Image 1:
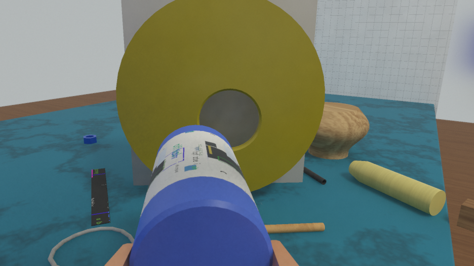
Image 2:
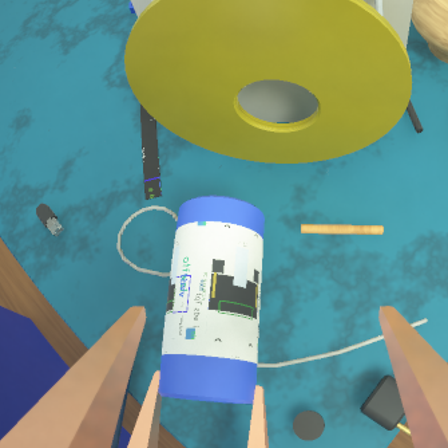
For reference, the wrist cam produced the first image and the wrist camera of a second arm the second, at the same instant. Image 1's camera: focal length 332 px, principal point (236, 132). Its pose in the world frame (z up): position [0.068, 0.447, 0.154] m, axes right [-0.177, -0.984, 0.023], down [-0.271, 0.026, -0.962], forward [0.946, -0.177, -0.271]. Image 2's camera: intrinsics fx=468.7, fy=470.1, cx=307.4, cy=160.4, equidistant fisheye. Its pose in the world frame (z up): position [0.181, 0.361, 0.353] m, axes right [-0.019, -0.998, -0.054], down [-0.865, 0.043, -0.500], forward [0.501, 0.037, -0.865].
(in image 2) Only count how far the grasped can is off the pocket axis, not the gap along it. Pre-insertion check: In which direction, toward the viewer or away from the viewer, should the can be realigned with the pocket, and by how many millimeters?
Toward the viewer, 19.9 mm
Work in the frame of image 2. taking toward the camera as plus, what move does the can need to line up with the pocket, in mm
+19.9 mm
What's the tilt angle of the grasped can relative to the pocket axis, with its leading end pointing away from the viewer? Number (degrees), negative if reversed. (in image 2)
+1
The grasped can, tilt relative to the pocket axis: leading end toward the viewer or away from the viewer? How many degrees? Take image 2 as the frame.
Away, 1°
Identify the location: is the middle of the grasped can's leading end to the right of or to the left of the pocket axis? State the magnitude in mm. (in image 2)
Left, 28.5 mm
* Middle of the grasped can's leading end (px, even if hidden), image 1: (195, 161)
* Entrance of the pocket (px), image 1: (229, 120)
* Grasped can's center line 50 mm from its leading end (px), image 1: (197, 188)
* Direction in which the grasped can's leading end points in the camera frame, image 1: [-0.14, -0.26, 0.95]
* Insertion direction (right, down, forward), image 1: [-0.10, -0.27, 0.96]
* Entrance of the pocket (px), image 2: (277, 107)
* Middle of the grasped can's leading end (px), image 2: (221, 213)
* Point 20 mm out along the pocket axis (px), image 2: (274, 130)
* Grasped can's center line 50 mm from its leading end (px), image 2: (215, 283)
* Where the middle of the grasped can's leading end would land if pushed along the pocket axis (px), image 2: (237, 117)
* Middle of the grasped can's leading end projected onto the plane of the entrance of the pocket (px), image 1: (197, 133)
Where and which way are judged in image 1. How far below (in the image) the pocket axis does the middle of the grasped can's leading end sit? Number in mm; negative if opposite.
+12.1
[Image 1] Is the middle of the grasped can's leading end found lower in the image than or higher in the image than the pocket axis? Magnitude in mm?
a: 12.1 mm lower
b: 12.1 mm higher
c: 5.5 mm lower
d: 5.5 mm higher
a
